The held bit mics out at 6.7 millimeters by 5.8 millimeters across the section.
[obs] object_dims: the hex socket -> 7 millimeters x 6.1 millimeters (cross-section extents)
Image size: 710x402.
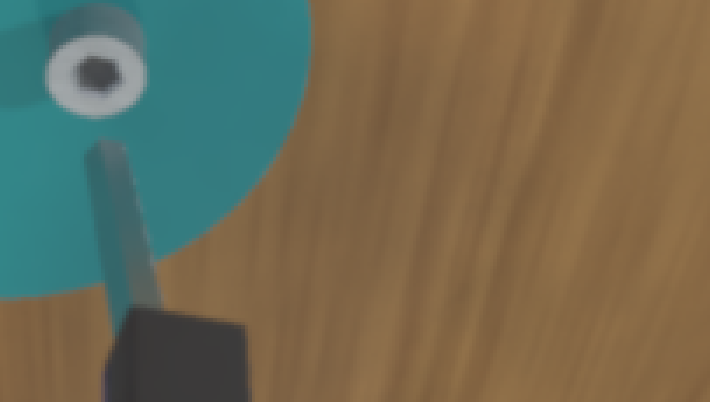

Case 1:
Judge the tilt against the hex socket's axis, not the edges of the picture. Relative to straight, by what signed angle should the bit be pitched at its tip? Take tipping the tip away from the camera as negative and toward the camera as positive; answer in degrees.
+15°

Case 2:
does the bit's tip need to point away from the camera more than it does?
no

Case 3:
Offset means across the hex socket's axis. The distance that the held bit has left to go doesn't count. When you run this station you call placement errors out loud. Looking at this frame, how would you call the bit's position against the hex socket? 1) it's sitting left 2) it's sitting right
2

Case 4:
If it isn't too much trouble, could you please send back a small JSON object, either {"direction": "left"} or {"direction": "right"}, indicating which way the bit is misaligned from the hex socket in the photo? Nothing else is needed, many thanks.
{"direction": "right"}

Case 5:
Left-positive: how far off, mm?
-1.6 mm

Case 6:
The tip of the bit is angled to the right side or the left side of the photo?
It is angled to the left side.

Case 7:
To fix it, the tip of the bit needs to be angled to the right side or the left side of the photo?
It needs to be angled to the right side.
